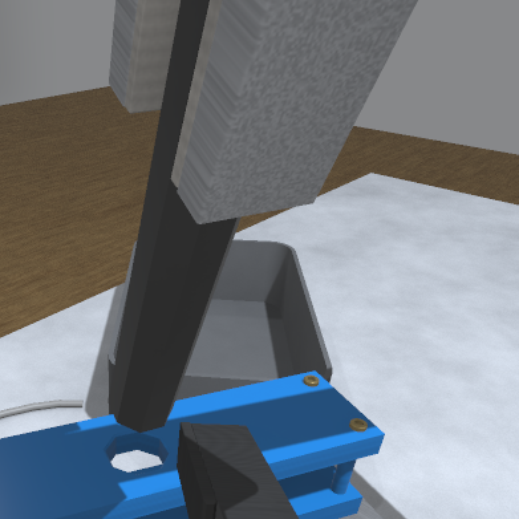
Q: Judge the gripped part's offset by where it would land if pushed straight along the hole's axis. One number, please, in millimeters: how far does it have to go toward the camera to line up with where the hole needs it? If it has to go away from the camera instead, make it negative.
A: -2.6 mm
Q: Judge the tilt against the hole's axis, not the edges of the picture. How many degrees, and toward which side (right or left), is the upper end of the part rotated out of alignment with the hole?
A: 7° to the right
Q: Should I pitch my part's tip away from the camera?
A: No.
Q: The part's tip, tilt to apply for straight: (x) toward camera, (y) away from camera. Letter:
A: x
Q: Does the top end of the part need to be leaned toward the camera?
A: No
